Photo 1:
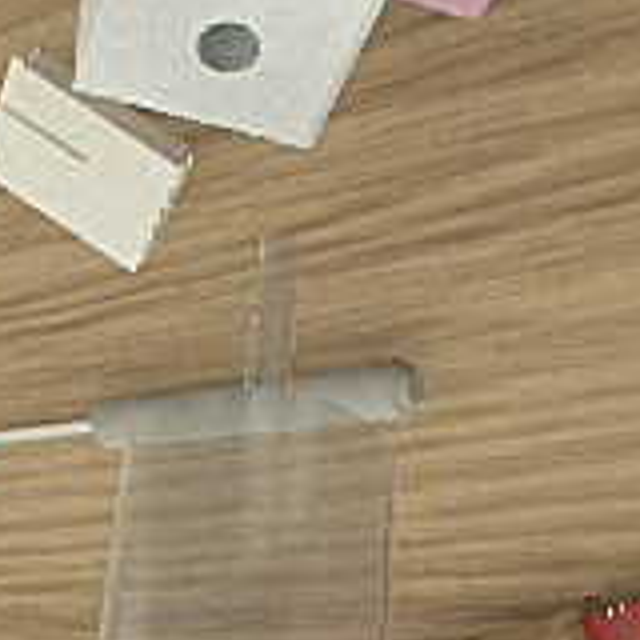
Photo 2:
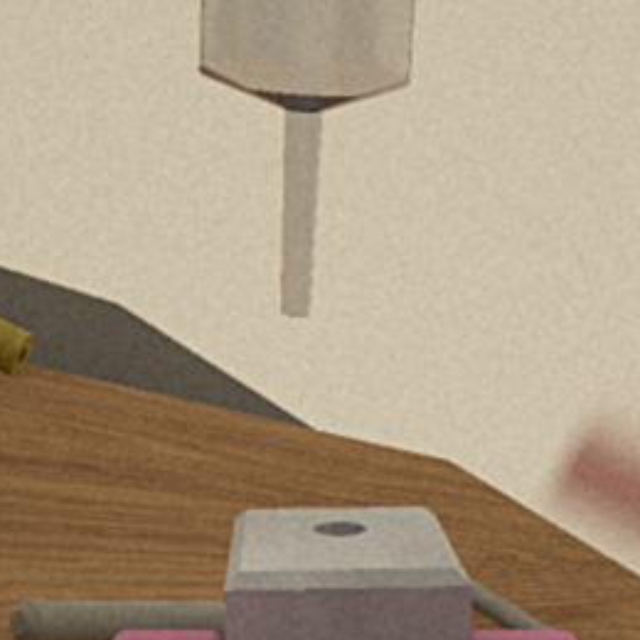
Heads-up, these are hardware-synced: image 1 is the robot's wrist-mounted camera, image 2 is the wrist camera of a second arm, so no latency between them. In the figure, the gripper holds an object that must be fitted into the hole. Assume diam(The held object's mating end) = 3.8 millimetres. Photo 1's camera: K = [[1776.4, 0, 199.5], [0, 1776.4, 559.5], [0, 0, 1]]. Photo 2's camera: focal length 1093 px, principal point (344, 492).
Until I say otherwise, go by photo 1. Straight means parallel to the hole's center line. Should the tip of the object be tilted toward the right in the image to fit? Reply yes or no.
no

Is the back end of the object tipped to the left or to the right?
left

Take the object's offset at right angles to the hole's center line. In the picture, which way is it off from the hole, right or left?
right

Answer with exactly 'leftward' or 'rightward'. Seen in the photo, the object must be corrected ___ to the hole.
leftward
